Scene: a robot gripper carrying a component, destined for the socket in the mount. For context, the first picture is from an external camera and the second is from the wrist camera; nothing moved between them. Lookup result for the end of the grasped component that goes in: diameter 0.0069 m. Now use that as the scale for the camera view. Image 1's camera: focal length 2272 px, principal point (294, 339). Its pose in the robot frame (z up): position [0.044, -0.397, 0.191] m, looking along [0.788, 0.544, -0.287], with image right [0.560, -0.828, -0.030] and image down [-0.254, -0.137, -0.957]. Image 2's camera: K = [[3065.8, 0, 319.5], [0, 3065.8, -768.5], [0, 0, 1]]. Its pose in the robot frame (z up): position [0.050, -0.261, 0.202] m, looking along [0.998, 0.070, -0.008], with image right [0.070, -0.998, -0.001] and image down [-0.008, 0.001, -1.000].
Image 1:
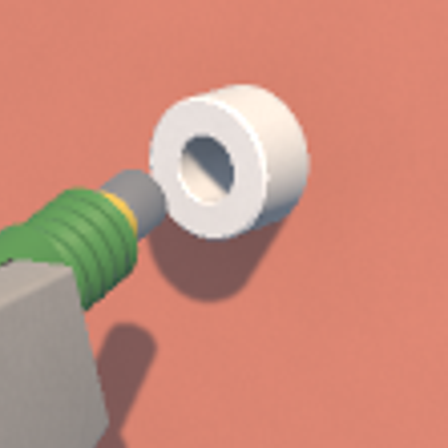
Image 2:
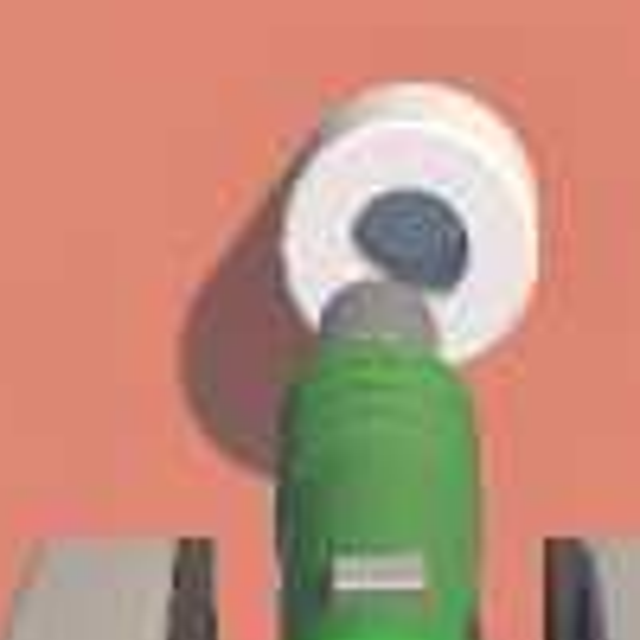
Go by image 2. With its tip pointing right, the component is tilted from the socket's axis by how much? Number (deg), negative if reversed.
-5
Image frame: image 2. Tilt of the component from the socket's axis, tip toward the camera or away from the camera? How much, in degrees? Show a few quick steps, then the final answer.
If it were straight, the component would be seen about 20° from end-on
It's seen about 34° from end-on
Its back end leans 34 - 20 = 14° away from the camera, so its tip points toward the camera
Answer: toward, 14°
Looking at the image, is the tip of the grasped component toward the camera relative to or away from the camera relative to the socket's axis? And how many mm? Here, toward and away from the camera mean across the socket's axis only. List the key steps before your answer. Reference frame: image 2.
Image 2: tip at (377, 326), socket at (408, 251)
Image 1: tip at (140, 197), socket at (205, 169)
Let g be the gap along the axis, d the offset away from image 2's camera, and s the offset to the right in image 2
s ≈ -1.2 mm
In image 2 it looks 4.4 mm out along the axis: 0.33 g + 0.95 d + 0.01 s = 4.4
In image 1 it looks 7.4 mm out along the axis: 0.62 g + 0.36 d - 0.69 s = 7.4
Solving: g = 9.9 mm, d = 1.2 mm
Answer: away, 1.2 mm
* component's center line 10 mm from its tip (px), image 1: (87, 240)
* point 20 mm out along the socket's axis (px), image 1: (88, 208)
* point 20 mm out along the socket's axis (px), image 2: (392, 375)
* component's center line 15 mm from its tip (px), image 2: (378, 495)
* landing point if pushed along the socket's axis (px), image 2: (385, 268)
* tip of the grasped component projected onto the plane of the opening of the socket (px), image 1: (195, 178)
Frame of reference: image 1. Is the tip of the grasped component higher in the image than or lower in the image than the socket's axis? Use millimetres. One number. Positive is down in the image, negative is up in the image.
0.6
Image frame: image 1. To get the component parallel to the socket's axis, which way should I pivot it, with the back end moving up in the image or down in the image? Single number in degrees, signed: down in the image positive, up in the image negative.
-14
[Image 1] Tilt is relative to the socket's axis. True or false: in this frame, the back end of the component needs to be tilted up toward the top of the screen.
True
